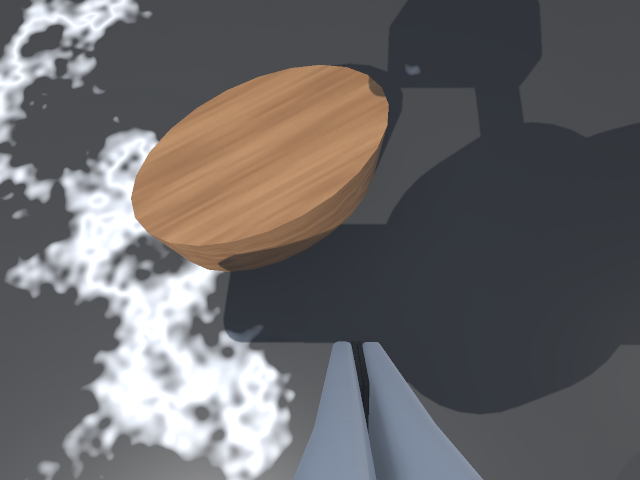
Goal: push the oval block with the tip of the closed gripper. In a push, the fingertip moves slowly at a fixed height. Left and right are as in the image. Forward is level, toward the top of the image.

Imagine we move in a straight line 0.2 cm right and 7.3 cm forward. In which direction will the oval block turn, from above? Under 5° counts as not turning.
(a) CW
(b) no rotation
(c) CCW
c

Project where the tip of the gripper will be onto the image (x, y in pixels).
(356, 154)

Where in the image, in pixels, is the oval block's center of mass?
(271, 176)
